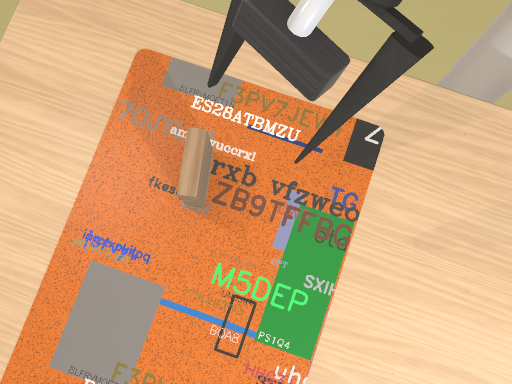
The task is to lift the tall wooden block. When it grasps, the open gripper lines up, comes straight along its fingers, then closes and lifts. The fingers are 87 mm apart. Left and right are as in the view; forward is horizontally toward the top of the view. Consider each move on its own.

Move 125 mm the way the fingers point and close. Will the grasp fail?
Yes.

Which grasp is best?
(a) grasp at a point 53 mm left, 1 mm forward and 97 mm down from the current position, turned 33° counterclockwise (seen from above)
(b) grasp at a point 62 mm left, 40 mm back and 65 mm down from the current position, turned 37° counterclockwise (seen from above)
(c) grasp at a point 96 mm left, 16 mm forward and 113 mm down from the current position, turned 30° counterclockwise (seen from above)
(a)

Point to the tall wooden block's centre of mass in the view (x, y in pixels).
(196, 171)

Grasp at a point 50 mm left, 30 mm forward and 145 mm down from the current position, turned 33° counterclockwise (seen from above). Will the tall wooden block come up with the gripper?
No

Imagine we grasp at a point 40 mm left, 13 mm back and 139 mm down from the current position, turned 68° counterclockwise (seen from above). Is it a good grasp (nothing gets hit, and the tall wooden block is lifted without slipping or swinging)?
Yes

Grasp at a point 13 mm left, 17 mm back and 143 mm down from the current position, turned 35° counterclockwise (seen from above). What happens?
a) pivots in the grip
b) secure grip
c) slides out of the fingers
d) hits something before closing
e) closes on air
d

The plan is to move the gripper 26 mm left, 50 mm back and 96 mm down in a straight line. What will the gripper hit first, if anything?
The tall wooden block

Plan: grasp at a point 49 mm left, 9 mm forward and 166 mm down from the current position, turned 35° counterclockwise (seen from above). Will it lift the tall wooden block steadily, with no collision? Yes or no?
No

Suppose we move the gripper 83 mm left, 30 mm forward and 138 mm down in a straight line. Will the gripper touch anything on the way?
Yes
